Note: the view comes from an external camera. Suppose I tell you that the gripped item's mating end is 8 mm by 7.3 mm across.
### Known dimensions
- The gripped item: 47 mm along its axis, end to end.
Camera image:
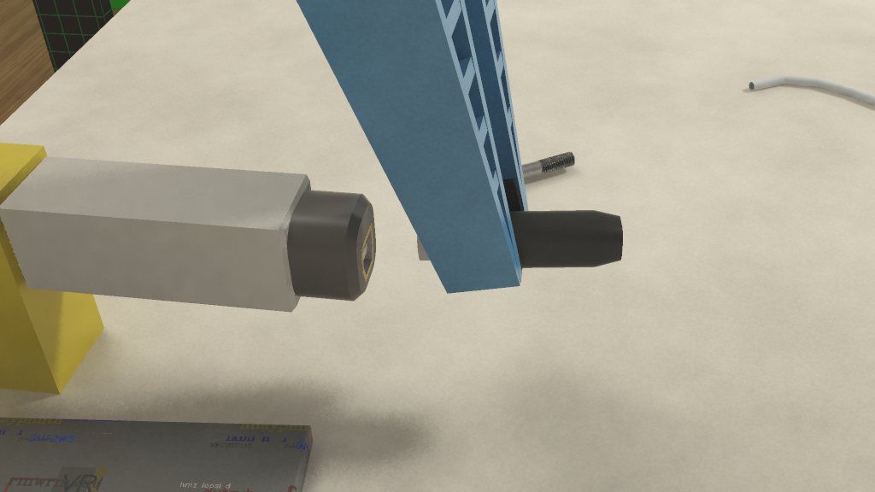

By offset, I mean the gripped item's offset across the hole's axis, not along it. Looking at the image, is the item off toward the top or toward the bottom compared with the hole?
It's off toward the top of the image.
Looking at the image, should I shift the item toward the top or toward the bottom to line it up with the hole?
Shift it toward the bottom of the image.
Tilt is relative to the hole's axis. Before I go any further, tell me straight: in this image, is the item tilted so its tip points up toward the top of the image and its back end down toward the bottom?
No
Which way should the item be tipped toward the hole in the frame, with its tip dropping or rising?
rising
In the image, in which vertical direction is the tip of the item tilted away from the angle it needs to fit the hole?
Down
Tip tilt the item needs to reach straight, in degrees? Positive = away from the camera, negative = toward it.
+4°
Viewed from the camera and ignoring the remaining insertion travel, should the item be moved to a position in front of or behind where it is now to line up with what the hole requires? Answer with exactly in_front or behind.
in_front
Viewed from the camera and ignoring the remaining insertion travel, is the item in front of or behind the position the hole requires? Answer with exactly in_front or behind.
behind
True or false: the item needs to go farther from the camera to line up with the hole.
False
